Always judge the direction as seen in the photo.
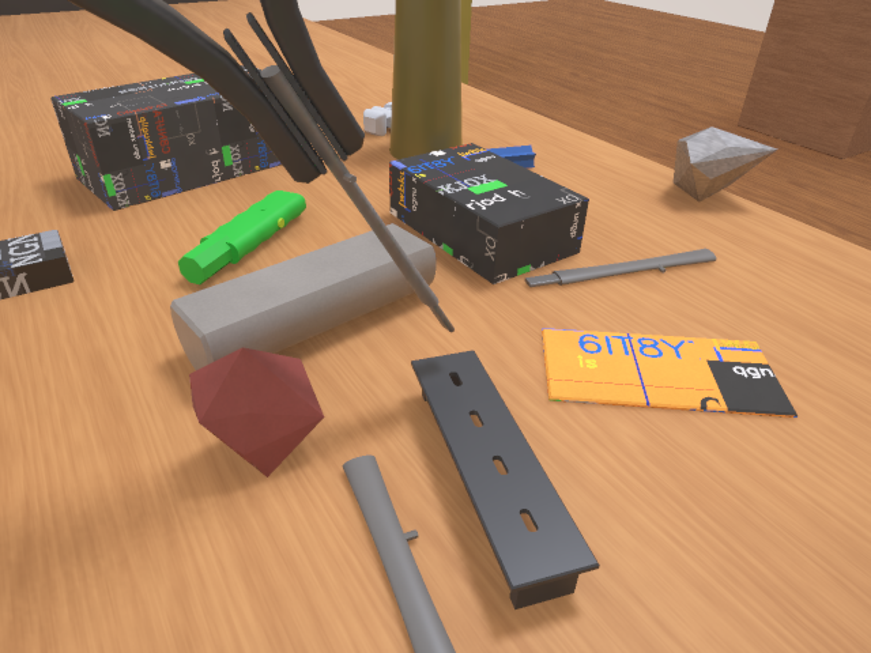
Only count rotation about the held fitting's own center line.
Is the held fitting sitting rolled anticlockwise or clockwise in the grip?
anticlockwise
